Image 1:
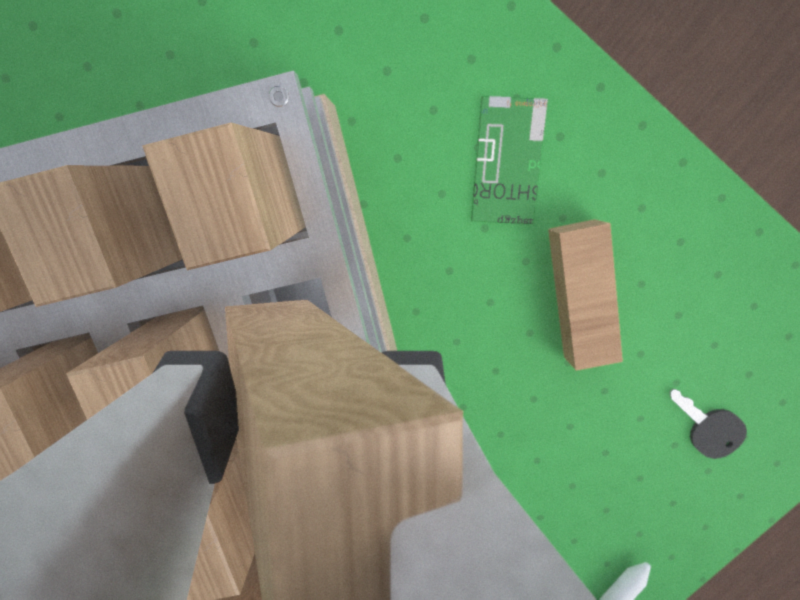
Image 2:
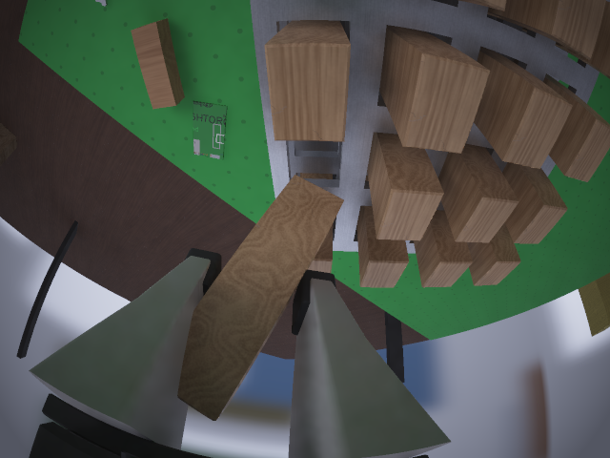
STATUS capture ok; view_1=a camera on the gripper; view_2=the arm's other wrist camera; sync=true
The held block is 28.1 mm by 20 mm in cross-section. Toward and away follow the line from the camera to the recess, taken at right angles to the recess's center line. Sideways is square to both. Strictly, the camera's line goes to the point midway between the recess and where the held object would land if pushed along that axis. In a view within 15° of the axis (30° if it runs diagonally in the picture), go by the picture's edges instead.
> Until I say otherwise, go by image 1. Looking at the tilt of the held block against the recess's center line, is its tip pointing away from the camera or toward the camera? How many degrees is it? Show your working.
Tip at (270, 356)
50 mm back along its center line: (312, 438)
If it were straight, that would be at (187, 484)
The difference has a component of 81.7 px toward the camera
At about 5.66 px/mm, that's 81.7 / 5.66 = 14.4 mm
Its tail end leans asin(14.4 / 50) = 17° that way, so its tip points away from the camera
Answer: away, 17°

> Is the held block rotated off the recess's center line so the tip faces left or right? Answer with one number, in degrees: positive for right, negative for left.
-15

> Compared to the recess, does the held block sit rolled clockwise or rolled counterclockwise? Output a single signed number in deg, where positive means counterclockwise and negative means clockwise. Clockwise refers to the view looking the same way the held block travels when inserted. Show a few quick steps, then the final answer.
Across its tip, its midline runs from (231, 361) to (306, 352)
Matched to the recess, that would run from (233, 369) to (305, 344)
So it's rolled about 14° clockwise
Answer: -14

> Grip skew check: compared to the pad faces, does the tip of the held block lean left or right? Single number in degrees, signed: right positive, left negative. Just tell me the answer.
-22

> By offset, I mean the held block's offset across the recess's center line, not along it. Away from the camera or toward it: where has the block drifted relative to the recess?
Toward it

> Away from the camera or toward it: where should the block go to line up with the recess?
Away from it

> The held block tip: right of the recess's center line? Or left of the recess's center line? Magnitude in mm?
left, 3.3 mm

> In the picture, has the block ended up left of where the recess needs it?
Yes
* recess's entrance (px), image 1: (296, 336)
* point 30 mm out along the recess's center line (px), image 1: (272, 378)
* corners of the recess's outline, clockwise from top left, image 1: (241, 296), (320, 277), (348, 375), (273, 392)
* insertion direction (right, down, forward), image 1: [0.00, -0.26, 0.97]
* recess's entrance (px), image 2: (314, 160)
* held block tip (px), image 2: (312, 208)
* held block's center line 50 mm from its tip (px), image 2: (242, 317)
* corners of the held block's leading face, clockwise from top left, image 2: (297, 175), (342, 199), (324, 235), (287, 216)
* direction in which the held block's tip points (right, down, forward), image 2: [0.45, -0.72, 0.53]
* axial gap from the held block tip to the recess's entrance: 26.1 mm
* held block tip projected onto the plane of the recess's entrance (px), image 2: (315, 167)
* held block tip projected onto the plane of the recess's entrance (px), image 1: (291, 323)

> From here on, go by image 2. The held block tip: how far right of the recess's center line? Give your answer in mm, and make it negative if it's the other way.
0.5
